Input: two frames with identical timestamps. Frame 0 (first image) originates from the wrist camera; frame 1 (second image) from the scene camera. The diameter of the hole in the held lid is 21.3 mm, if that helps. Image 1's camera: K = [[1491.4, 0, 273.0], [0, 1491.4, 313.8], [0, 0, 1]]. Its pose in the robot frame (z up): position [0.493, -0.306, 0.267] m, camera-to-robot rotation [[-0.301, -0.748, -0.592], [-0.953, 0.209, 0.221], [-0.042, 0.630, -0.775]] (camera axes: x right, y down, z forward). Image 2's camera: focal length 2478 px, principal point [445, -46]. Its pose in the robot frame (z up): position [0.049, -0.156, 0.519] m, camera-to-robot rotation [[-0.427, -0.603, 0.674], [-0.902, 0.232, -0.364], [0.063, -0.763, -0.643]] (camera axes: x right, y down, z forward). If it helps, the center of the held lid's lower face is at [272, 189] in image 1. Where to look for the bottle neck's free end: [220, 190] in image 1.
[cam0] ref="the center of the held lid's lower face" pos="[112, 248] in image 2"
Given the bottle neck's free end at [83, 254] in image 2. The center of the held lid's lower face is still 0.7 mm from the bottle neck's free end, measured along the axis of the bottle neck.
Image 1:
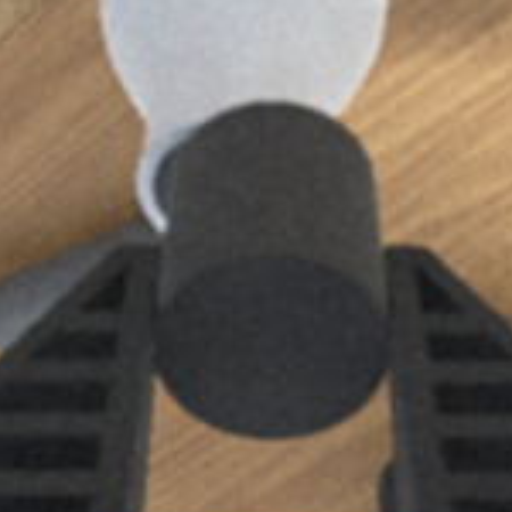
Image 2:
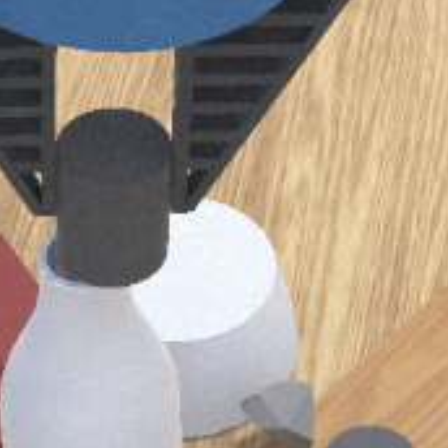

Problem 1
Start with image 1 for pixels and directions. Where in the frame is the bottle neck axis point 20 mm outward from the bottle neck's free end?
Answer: [207, 296]
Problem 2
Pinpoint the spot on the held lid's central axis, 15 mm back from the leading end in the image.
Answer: [272, 265]
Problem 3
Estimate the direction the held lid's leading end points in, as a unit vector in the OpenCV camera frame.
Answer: [0.00, -0.61, 0.79]
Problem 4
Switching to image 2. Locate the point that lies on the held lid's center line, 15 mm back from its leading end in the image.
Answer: [113, 198]
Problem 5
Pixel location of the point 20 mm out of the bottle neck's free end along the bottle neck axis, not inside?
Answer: [80, 189]
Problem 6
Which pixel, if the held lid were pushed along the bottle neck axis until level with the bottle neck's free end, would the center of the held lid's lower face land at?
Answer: [112, 250]
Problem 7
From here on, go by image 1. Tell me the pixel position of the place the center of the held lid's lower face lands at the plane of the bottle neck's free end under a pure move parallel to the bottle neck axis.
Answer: [272, 186]
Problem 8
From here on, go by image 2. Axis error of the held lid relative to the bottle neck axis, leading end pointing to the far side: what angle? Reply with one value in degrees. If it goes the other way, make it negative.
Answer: -1.5
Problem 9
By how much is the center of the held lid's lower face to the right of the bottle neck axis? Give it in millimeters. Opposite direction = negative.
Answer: 6.2
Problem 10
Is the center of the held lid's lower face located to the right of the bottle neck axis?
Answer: Yes
